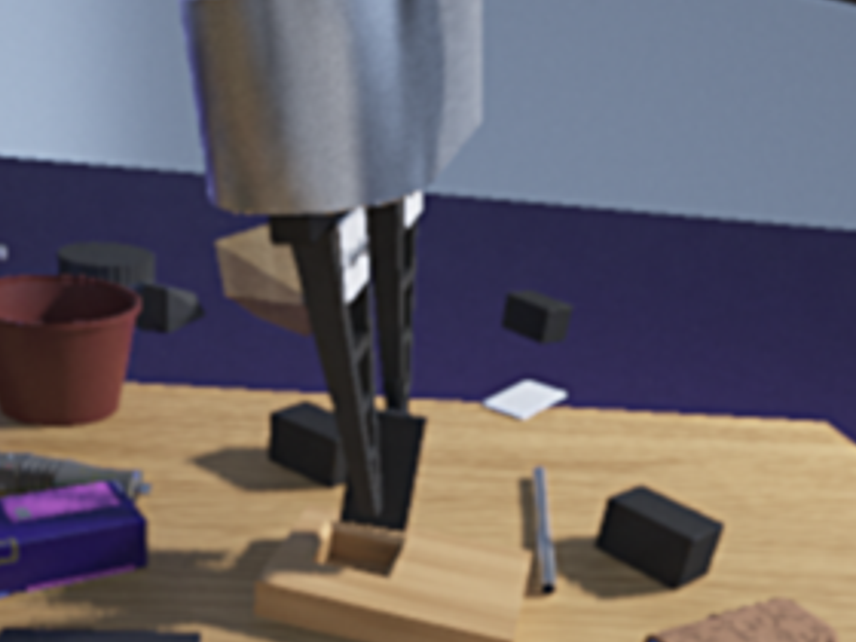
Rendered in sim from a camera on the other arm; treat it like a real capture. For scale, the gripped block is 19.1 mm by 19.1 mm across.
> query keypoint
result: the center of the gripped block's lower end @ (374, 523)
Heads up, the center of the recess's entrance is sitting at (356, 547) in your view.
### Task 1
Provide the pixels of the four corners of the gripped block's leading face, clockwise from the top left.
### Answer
(346, 513), (406, 524), (403, 534), (339, 522)

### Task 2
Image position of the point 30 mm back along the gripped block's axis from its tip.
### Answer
(392, 418)

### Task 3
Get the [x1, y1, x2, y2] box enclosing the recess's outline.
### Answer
[310, 523, 400, 574]

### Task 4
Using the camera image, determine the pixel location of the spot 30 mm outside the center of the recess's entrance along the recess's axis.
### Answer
(368, 453)

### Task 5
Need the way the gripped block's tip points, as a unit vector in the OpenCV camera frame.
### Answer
[-0.17, 0.97, 0.19]

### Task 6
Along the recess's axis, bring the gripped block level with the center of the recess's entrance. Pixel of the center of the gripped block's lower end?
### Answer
(371, 549)

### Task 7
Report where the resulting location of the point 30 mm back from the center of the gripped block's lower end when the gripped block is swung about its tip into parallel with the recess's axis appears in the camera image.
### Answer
(387, 426)

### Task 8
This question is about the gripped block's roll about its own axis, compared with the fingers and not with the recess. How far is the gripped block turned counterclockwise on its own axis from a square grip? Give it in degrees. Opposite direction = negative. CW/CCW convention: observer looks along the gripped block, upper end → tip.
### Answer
6

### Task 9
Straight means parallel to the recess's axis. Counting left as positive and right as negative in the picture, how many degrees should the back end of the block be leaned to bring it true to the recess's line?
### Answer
3°

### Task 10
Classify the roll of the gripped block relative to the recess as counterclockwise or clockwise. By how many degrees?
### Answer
counterclockwise, 7°

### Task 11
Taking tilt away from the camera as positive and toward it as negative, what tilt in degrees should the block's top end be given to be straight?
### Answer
-19°
